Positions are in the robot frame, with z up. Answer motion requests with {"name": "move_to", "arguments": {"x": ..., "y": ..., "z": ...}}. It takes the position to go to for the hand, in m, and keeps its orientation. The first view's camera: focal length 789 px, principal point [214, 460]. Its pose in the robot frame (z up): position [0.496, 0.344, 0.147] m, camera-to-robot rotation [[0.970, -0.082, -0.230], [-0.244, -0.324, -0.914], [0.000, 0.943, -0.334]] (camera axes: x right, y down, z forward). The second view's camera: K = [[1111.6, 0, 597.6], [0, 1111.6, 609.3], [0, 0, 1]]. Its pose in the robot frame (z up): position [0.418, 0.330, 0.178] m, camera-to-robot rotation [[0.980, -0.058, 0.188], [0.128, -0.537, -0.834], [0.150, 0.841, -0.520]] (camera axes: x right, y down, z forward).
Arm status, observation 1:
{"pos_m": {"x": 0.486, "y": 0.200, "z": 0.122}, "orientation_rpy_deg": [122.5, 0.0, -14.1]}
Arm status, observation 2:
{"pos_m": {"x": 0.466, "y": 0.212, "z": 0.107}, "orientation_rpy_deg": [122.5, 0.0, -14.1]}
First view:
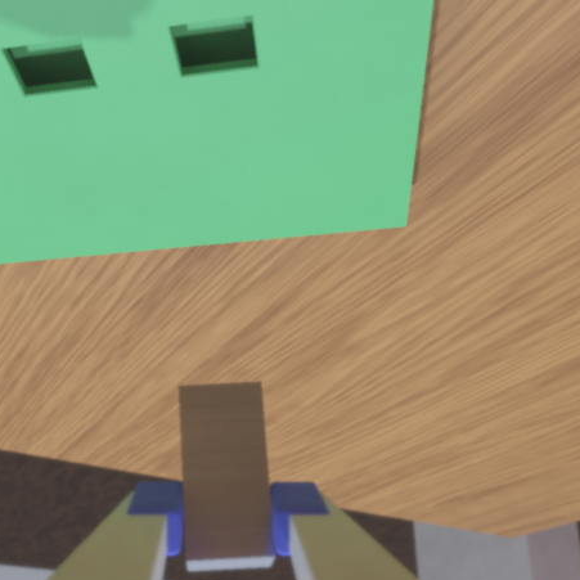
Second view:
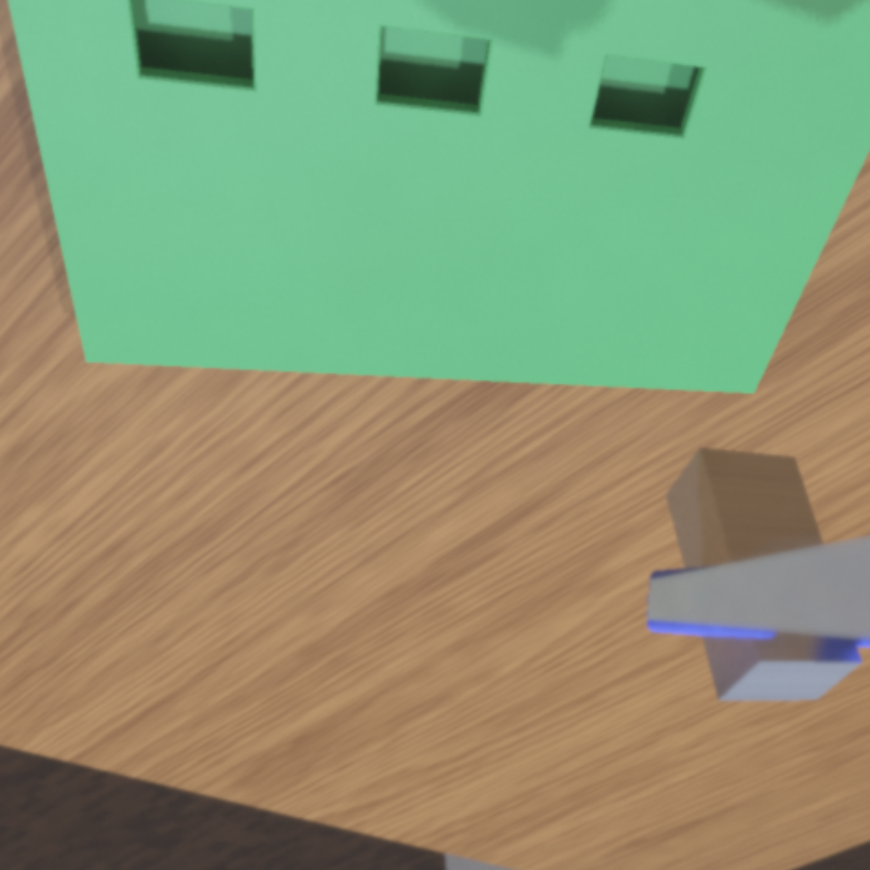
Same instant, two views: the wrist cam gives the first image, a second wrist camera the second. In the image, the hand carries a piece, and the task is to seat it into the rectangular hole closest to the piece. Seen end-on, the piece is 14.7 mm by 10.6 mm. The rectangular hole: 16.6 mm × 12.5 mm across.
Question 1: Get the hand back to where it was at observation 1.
{"name": "move_to", "arguments": {"x": 0.486, "y": 0.200, "z": 0.122}}

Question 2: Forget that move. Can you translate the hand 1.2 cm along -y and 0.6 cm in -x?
{"name": "move_to", "arguments": {"x": 0.460, "y": 0.200, "z": 0.107}}

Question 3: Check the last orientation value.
[122.5, 0.0, -14.1]
